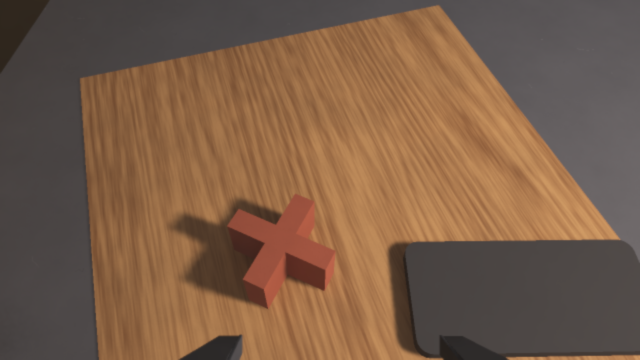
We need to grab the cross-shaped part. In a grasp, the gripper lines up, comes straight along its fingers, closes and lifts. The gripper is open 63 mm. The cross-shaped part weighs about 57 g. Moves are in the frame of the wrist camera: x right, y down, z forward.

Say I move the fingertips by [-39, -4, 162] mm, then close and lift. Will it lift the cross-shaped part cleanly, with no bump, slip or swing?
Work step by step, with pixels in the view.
Open fingertips: [223, 253] and [319, 253]
Their height above the table: 21 mm
Way in: a finger hits the cross-shaped part at [320, 261].
Answer: No

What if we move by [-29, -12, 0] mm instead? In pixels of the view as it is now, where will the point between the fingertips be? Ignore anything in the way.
[249, 305]

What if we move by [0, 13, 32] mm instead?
[337, 350]

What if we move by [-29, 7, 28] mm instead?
[260, 338]

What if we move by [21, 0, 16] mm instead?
[399, 329]

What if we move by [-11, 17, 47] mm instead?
[310, 346]

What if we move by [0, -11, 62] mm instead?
[334, 272]
